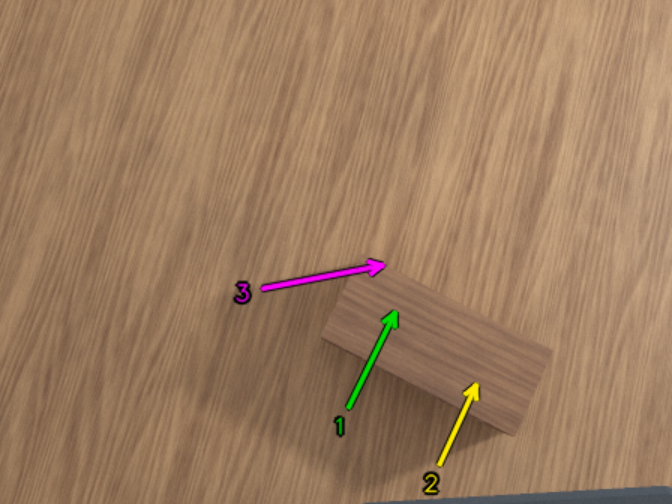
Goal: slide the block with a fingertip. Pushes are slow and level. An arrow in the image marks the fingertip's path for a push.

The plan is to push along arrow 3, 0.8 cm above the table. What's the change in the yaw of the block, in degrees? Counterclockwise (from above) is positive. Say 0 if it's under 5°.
-18

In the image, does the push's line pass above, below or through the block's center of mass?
Above it

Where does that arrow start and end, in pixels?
From (263, 288) to (381, 265)
